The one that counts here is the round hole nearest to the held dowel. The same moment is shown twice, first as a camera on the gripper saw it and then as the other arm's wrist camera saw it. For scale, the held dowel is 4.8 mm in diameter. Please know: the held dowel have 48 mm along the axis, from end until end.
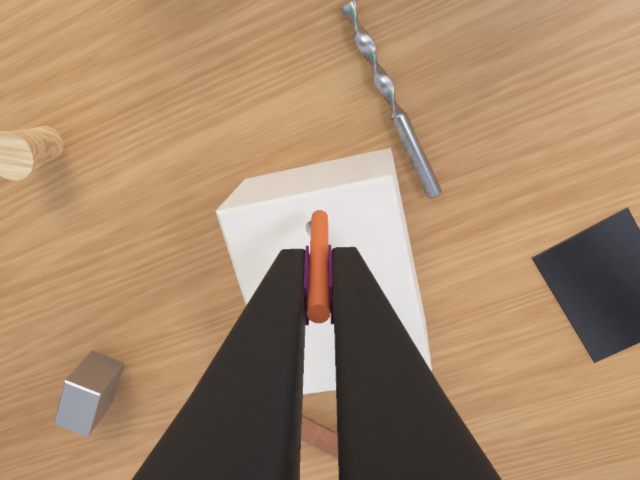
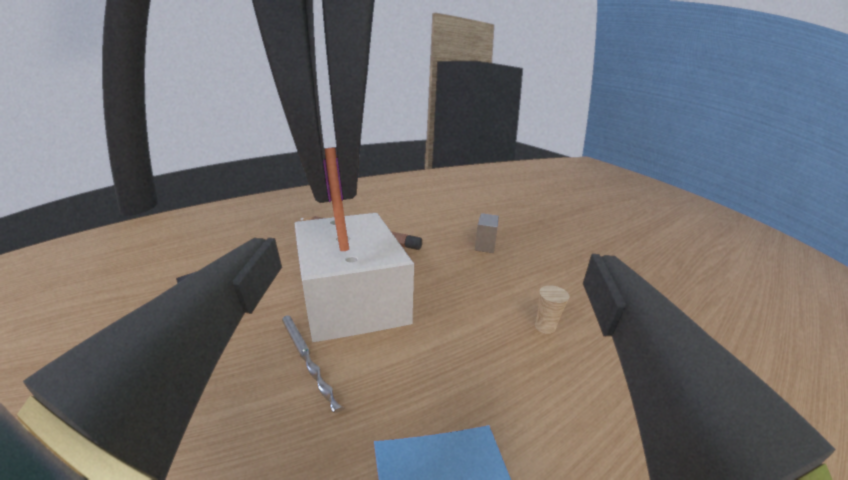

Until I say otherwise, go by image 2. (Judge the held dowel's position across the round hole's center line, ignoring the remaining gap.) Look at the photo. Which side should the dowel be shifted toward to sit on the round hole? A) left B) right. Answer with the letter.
B
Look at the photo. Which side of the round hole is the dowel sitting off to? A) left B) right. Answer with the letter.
A
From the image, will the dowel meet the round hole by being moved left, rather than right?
No
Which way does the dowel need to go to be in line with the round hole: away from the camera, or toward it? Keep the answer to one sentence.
It needs to go away from the camera.
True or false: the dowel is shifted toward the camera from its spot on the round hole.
True
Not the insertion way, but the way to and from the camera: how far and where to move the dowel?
6.8 mm farther from the camera
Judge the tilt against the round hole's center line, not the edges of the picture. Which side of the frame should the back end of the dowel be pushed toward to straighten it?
Right
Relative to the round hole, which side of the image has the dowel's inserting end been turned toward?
Right
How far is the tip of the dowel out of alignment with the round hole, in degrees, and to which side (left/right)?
6 degrees, right
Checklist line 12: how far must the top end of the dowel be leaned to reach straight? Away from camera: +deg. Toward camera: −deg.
-6°
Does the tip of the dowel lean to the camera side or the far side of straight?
It leans to the camera side, by 6°.
